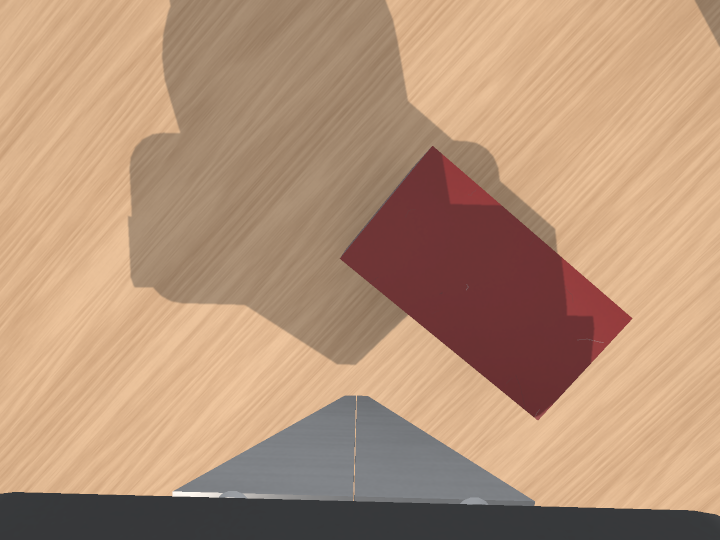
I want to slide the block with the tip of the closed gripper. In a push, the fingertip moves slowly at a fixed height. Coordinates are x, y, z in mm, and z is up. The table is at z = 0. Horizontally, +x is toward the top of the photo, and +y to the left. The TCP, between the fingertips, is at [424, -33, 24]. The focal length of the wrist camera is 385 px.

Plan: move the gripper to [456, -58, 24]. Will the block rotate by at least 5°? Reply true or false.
false
